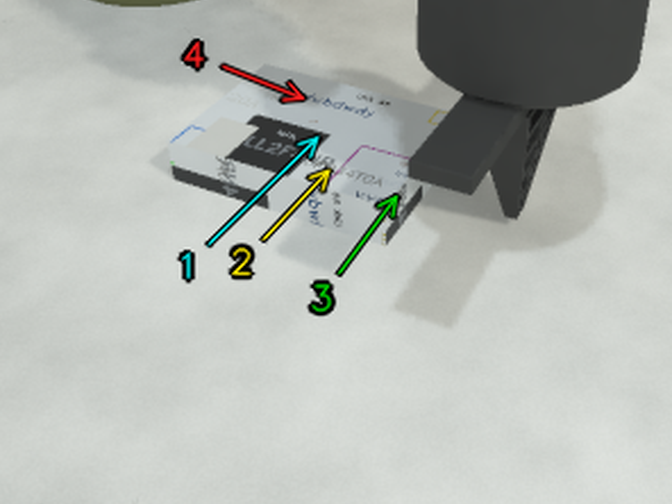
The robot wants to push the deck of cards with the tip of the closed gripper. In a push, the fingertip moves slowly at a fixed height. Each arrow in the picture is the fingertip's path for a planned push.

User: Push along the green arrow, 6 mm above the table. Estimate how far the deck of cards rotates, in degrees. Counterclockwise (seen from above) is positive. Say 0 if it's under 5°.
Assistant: 22
